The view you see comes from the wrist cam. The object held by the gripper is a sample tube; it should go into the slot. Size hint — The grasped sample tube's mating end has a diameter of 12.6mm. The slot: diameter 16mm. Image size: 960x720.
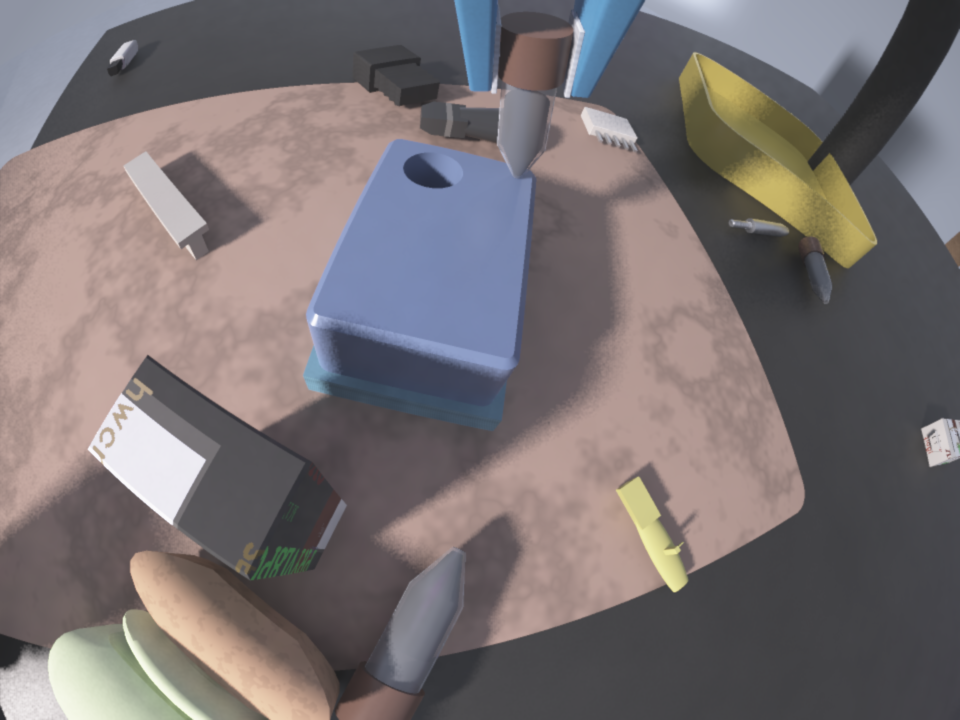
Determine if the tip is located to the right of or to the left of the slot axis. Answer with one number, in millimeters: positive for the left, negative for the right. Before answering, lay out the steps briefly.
Tip at (517, 174), slot at (433, 169)
Gap along the axis ≈ 0.4 mm
Pushed straight in, it lands at (517, 176)
Its miss has a component of 83.1 px to the right
Scale that way ≈ 3.7 px/mm
Offset = 83.1 / 3.7 = 22.5 mm
=> -22.5
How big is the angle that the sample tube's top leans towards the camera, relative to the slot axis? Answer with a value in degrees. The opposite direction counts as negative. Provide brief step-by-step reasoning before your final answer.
If it were straight, the sample tube would be seen about 55° from end-on
It's seen about 47° from end-on
Its top leans 55 - 47 = 8° nearer to the camera, so its tip points further from the camera
=> 8
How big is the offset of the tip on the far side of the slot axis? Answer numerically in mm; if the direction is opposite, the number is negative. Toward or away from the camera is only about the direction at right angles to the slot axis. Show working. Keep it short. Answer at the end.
Tip at (517, 174), slot at (433, 169)
Gap along the axis ≈ 0.4 mm
Pushed straight in, it lands at (517, 176)
Its miss has a component of 14.2 px further from the camera
Scale that way ≈ 2.13 px/mm
Offset = 14.2 / 2.13 = 6.7 mm
=> 6.7
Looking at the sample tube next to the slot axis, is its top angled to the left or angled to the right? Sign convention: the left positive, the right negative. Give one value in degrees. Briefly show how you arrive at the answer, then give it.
Tip at (517, 174)
30 mm back along its center line: (529, 84)
If it were straight, that would be at (552, 82)
The difference has a component of 22.5 px to the left
At about 4.36 px/mm, that's 22.5 / 4.36 = 5.2 mm
Its top leans asin(5.2 / 30) = 10° that way, so its tip points to the right
=> 10
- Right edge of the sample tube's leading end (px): (523, 175)
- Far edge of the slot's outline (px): (439, 153)
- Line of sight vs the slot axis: 53 degrees
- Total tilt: 12 degrees
